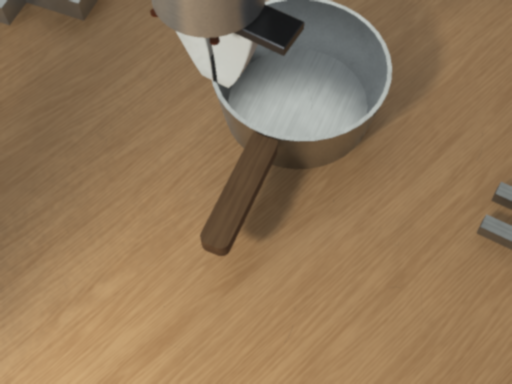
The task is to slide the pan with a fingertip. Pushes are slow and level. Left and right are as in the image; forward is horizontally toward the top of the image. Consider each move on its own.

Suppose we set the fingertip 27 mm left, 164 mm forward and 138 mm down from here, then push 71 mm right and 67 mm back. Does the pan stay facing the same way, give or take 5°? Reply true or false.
false

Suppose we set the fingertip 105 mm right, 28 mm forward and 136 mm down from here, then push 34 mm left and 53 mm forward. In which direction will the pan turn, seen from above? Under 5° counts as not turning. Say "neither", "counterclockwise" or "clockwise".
neither

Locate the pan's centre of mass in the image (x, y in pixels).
[296, 96]

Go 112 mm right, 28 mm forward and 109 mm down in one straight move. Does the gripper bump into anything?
No

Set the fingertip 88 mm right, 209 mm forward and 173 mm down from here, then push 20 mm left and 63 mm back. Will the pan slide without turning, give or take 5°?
Yes.

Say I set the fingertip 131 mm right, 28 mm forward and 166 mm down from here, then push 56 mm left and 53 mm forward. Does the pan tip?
No

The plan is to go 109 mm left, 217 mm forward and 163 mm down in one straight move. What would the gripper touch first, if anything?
Nothing
